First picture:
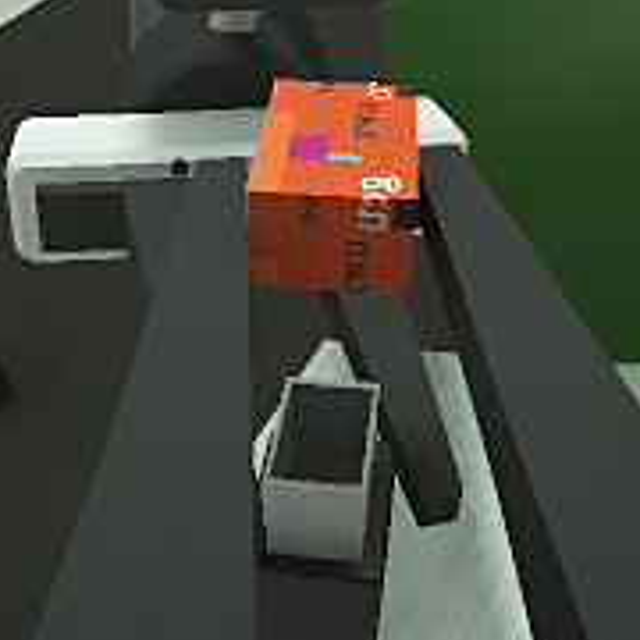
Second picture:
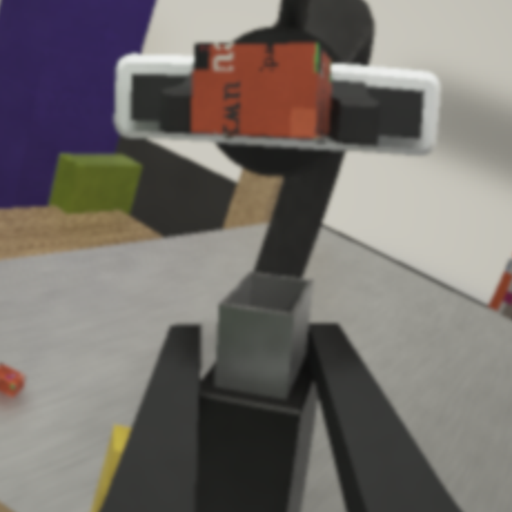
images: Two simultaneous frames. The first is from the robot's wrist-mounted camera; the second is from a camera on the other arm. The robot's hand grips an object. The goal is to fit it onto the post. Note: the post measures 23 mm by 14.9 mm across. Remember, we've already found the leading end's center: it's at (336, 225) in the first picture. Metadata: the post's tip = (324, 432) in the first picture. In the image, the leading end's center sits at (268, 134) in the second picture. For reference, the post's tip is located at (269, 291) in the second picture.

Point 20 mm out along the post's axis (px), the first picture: (325, 337)
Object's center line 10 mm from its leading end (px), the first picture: (338, 164)
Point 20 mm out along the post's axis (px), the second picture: (276, 197)
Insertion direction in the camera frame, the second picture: [-0.04, 0.99, 0.16]
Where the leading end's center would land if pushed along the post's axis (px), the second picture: (257, 305)
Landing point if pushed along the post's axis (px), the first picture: (333, 391)
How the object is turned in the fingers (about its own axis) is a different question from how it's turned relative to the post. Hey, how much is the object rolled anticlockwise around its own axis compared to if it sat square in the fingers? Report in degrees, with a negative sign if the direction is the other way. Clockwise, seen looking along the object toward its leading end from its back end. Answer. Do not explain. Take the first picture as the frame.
-9
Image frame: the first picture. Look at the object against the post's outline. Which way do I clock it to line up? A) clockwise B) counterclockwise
A
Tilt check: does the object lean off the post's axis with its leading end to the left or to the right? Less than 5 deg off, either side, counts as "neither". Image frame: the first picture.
neither
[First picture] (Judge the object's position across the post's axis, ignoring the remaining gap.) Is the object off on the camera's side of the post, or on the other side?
the other side
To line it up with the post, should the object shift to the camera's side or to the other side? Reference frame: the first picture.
the camera's side
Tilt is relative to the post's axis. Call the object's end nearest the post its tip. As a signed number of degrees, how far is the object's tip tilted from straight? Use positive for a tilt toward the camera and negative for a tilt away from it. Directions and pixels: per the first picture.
-2°
